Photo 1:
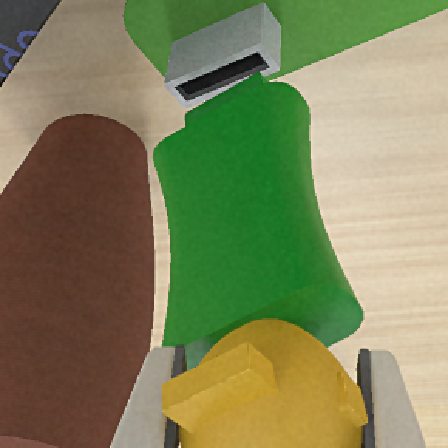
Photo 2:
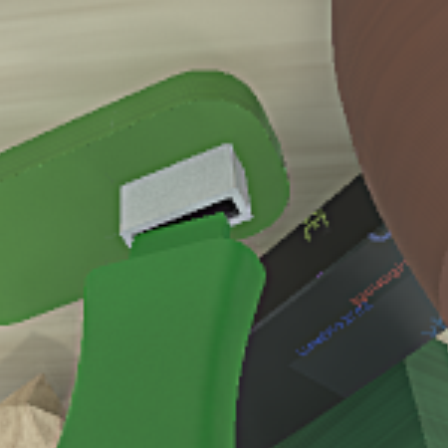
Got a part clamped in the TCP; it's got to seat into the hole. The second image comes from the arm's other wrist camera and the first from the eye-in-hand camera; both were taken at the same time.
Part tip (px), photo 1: (225, 96)
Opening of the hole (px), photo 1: (221, 77)
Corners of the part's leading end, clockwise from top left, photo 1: (186, 112), (258, 71), (265, 80), (194, 120)
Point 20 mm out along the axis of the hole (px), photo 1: (211, 159)
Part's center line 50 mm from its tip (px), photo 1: (257, 326)
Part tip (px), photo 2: (181, 228)
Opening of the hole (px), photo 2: (185, 225)
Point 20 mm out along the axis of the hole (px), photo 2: (192, 315)
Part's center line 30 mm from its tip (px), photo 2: (154, 385)
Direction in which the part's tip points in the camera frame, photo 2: [0.16, -0.74, 0.65]
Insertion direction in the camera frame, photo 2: [-0.01, -0.70, 0.72]
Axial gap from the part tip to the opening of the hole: 3.1 mm
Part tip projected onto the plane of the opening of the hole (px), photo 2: (180, 216)
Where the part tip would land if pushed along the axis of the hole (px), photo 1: (227, 84)

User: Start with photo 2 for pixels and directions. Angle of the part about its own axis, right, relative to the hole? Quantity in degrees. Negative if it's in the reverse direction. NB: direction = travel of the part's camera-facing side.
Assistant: -1

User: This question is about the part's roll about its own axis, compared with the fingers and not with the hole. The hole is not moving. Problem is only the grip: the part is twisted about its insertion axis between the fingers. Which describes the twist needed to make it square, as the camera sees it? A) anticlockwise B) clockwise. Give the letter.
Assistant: B

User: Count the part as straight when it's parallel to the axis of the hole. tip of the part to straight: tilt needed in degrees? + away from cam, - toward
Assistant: +4°

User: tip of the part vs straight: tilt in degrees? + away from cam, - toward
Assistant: -4°

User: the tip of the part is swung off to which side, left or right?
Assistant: right

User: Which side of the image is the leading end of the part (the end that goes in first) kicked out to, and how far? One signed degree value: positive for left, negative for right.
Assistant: -10°

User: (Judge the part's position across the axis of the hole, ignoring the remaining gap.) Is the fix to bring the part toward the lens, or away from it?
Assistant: Away from the lens, 2.0 mm.
